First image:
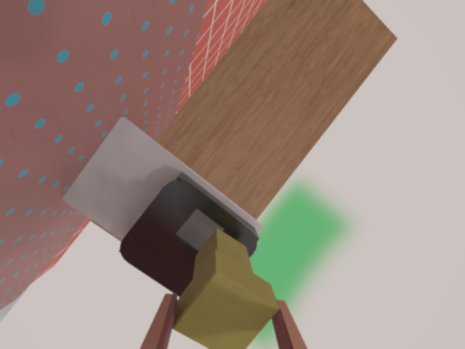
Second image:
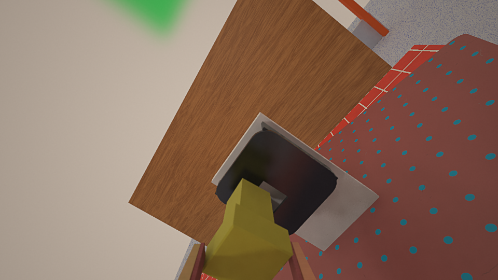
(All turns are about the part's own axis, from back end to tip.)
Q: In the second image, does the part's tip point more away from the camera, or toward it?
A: away
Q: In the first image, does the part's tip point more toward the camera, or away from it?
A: away
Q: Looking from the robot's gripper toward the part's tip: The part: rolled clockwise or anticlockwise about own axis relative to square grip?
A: clockwise
